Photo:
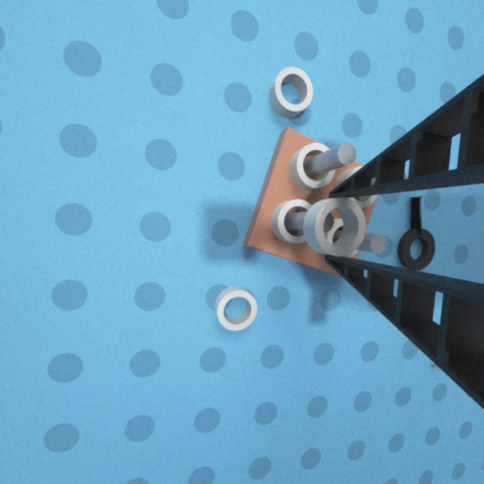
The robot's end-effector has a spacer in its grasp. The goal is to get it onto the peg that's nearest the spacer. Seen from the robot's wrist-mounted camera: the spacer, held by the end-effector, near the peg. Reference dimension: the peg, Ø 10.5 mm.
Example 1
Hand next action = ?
It's lined up and straight, so push it straight on.
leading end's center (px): [327, 226]
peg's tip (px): [324, 221]
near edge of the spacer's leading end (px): [302, 226]
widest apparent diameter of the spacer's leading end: 54 px
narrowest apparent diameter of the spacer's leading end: 47 px
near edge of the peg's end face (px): [314, 221]
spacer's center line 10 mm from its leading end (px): [341, 227]
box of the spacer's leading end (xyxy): [302, 199, 349, 253]
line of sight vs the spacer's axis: 35 degrees
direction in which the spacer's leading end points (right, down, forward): [-0.26, -0.08, 0.96]
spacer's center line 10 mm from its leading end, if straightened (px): [341, 227]
